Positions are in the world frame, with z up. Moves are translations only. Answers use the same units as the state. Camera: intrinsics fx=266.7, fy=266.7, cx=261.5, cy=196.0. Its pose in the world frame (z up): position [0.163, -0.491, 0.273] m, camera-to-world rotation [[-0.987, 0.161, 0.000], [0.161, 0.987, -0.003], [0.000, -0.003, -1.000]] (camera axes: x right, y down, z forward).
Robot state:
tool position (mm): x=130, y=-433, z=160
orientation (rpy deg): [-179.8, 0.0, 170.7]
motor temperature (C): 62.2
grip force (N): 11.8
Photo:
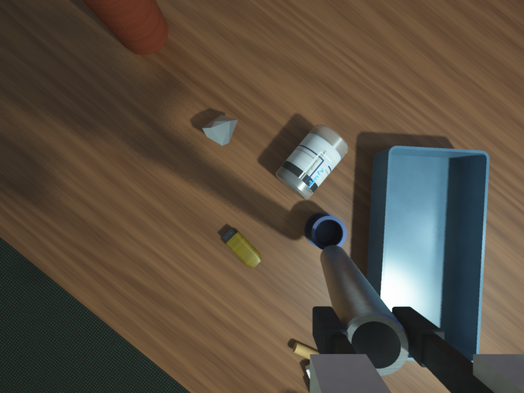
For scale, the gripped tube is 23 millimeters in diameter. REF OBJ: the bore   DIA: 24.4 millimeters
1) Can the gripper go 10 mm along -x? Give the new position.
x=120, y=-433, z=160
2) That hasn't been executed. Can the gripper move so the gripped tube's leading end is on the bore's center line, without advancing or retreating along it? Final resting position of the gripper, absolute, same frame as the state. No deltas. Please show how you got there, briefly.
Now at x=130, y=-433, z=160
Move by x=-3, y=-19, z=0
x: 130 - 3 = 127
y: -433 - 19 = -452
z: 160 + 0 = 160
Final answer: x=127, y=-452, z=160
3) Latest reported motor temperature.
62.2 C
